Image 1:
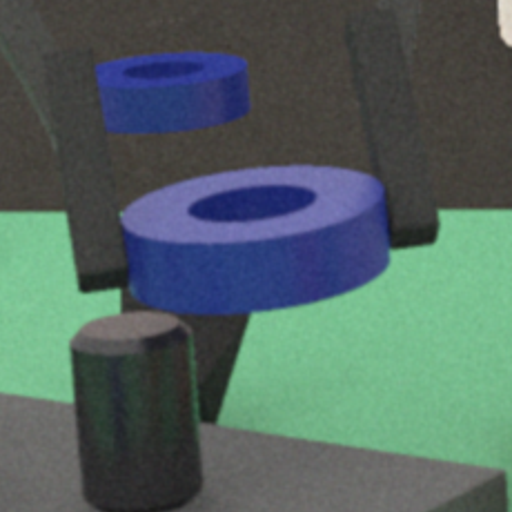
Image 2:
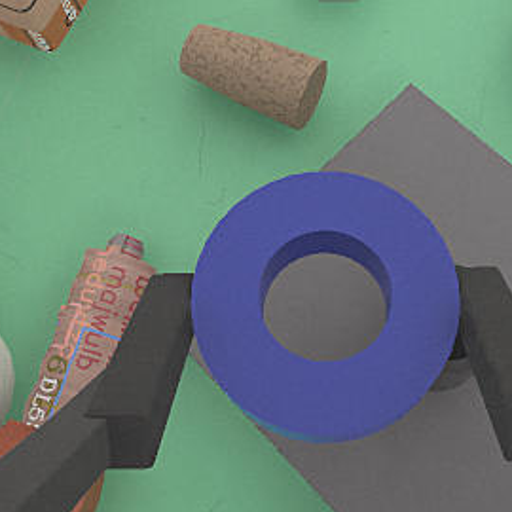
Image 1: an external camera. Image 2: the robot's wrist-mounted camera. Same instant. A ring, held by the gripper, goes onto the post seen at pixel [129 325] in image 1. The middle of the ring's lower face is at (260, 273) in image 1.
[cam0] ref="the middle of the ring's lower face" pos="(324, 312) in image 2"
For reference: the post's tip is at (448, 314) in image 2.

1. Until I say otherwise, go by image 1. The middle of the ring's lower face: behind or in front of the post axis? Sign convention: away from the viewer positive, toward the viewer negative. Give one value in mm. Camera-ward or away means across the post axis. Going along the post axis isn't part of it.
2.7
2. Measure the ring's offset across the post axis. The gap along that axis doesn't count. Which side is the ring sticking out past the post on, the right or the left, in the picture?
right
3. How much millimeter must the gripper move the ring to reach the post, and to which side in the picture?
22.3 mm to the left
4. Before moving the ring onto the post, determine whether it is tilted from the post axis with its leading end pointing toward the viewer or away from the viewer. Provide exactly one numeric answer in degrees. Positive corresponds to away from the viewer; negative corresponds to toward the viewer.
2
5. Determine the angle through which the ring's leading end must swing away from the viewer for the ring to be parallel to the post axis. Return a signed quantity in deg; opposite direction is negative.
-2
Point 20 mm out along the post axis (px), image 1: (119, 208)
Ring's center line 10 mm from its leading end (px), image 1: (253, 216)
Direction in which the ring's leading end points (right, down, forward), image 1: [0.10, 0.97, 0.22]
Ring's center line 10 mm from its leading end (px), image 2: (325, 297)
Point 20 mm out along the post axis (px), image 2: (462, 288)
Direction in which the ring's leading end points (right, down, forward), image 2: [0.01, 0.43, 0.90]
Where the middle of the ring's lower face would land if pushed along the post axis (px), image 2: (326, 319)
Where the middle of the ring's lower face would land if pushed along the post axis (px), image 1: (263, 310)
